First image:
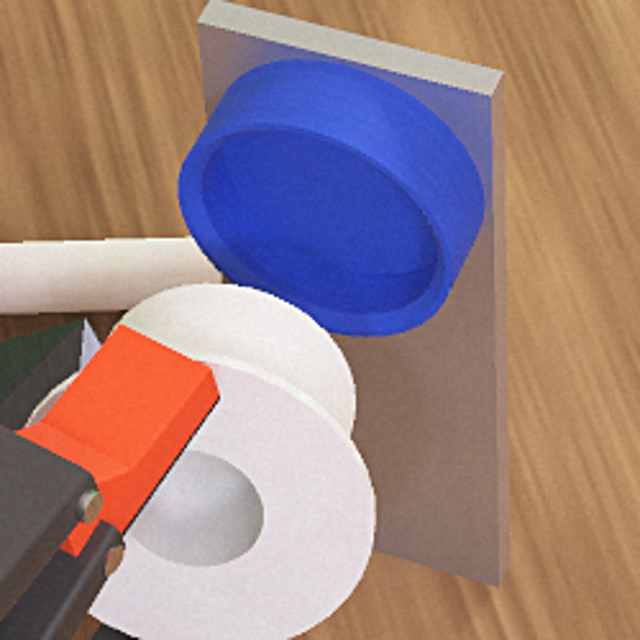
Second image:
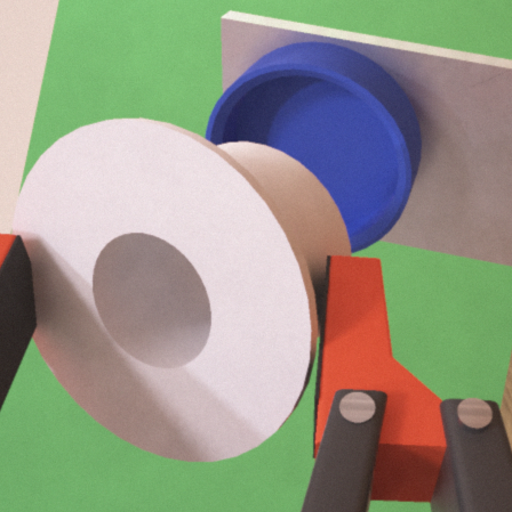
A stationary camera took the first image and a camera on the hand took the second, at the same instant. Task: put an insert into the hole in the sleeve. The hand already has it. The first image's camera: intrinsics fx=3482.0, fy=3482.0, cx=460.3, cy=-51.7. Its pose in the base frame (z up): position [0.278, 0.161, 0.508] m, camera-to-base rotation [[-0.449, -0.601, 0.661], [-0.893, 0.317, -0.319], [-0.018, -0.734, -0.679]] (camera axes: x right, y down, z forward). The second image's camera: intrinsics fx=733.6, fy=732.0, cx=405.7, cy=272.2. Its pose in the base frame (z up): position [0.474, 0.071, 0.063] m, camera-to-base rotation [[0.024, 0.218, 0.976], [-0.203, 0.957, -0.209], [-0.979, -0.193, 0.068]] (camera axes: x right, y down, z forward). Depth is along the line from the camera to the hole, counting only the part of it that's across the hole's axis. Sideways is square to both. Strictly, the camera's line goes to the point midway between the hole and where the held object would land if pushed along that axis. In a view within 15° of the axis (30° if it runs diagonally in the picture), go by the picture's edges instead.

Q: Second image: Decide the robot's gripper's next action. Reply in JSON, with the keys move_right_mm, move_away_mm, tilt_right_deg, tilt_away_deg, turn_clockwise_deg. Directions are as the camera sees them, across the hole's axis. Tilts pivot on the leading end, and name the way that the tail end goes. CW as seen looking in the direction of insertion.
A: {"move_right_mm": 0.1, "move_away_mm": -0.1, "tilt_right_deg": 18, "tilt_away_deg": 6, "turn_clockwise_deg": 0}

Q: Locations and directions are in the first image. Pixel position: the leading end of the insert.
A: (226,391)

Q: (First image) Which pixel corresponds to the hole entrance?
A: (313,232)

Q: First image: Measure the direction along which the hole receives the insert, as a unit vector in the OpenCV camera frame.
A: [0.35, -0.64, 0.68]

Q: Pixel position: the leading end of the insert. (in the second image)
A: (253,250)

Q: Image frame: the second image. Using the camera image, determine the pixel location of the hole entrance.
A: (306,168)

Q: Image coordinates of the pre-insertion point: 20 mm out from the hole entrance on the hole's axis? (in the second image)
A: (278,211)

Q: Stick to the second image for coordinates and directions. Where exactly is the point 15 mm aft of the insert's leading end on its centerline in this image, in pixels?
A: (204,275)

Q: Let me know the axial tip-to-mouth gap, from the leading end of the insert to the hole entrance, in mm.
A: 35 mm

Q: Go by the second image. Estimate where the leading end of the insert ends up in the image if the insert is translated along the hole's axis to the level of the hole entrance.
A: (306,167)

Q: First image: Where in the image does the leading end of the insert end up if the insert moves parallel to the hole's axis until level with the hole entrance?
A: (313,232)
